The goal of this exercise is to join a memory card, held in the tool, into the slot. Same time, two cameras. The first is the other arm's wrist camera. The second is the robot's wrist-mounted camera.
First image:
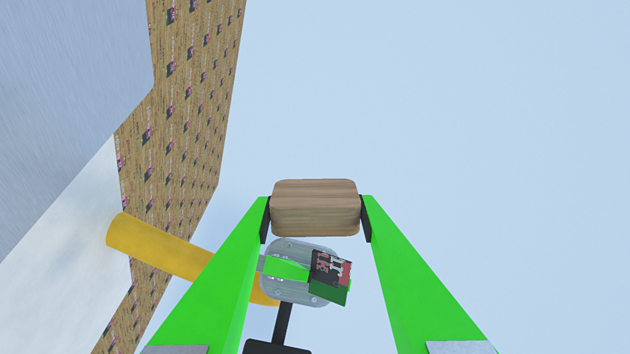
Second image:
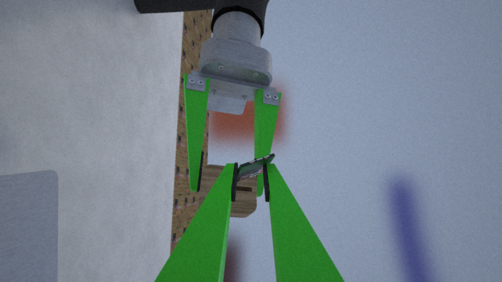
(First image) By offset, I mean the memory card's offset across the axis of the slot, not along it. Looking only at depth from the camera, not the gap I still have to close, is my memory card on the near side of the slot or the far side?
It's on the near side.
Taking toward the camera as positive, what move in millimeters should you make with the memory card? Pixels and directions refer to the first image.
-1.9 mm
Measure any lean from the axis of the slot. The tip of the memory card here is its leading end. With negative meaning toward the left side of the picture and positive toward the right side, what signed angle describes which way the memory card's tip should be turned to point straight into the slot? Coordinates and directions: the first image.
-5°
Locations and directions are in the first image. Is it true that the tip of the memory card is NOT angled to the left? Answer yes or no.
yes
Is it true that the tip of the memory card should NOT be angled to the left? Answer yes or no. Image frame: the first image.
no
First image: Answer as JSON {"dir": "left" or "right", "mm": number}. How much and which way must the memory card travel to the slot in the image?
{"dir": "left", "mm": 3.2}
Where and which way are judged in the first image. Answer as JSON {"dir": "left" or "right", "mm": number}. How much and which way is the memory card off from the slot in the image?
{"dir": "right", "mm": 3.2}
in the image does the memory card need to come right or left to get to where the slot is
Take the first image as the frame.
left
